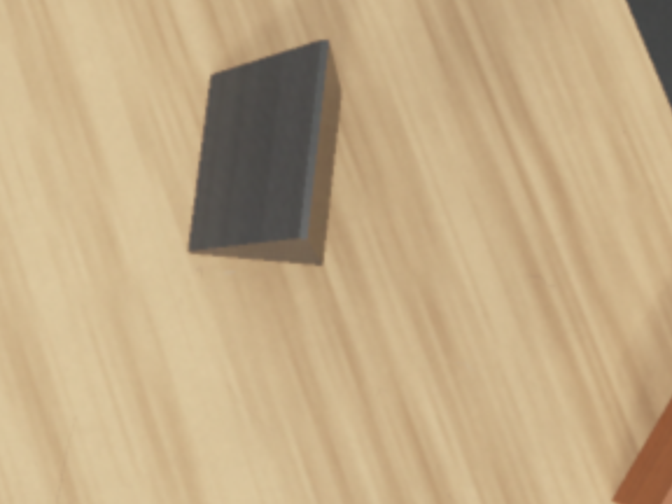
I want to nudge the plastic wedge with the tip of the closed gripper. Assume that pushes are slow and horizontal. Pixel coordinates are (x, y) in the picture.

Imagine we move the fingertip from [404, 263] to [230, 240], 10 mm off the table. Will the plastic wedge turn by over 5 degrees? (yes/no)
yes
